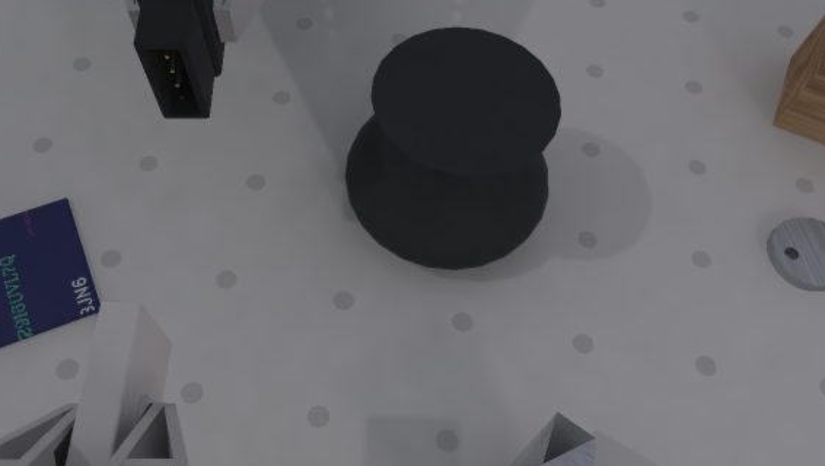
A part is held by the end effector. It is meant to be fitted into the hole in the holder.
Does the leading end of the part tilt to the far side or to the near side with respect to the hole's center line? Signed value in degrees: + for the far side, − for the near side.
-2
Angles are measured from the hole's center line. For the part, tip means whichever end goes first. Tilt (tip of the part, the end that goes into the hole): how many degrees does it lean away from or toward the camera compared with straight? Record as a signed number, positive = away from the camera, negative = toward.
-2°
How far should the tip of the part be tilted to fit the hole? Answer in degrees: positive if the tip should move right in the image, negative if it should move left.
-2°
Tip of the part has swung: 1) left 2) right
2
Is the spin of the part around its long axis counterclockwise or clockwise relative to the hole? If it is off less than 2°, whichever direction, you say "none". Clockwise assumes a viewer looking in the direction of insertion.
none
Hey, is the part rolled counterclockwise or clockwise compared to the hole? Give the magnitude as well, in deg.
0°
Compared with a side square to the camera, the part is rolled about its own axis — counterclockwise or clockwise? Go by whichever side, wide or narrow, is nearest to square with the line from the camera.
counterclockwise
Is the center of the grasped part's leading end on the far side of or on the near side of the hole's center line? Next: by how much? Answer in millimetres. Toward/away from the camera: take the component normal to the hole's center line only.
near side, 3 mm
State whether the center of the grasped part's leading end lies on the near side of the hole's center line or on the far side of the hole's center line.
near side
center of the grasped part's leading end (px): [139, 322]
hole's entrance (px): [173, 84]
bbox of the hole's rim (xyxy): [143, 49, 201, 114]
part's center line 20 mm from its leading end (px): [116, 439]
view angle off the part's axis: 71°
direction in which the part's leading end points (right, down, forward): [0.04, -0.90, 0.42]
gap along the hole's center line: 55 mm
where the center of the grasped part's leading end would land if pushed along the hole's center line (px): [176, 74]
